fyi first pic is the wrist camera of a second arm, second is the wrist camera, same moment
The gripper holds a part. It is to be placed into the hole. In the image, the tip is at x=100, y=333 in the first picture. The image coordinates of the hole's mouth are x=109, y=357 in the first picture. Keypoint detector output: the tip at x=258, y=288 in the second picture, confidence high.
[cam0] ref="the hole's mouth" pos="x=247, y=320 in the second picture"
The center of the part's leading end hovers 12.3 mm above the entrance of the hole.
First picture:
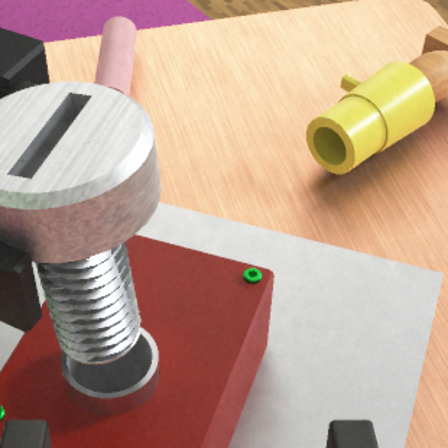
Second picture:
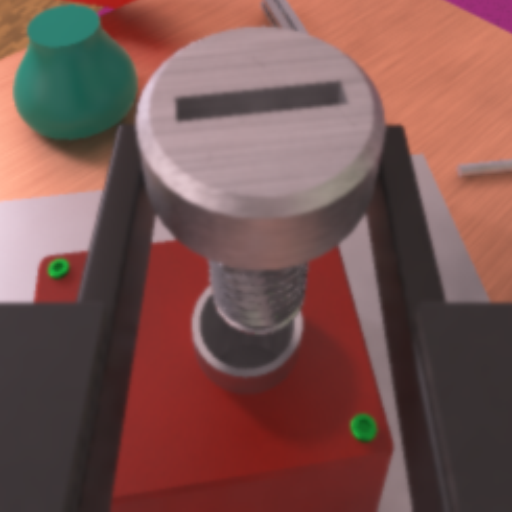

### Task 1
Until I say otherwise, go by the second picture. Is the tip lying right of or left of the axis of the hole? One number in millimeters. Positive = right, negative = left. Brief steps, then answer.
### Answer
Tip at x=258, y=288, hole at x=247, y=320
Gap along the axis ≈ 12.3 mm
Pushed straight in, it lands at x=258, y=320
Its miss has a component of 11.6 px right
Scale that way ≈ 4.57 px/mm
Offset = 11.6 / 4.57 = 2.5 mm
=> 2.5

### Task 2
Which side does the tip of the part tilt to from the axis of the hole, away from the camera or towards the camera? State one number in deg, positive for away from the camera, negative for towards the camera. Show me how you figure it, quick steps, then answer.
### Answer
If it were straight, the part would be seen about 32° from end-on
It's seen about 27° from end-on
Its top leans 32 - 27 = 5° towards the camera, so its tip points away from the camera
=> 5
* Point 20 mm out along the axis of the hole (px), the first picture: x=103, y=305
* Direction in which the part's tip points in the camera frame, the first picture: [0.08, 0.70, 0.71]
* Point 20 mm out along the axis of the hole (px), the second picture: x=246, y=266
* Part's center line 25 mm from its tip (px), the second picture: x=259, y=221
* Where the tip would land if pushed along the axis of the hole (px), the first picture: x=104, y=364
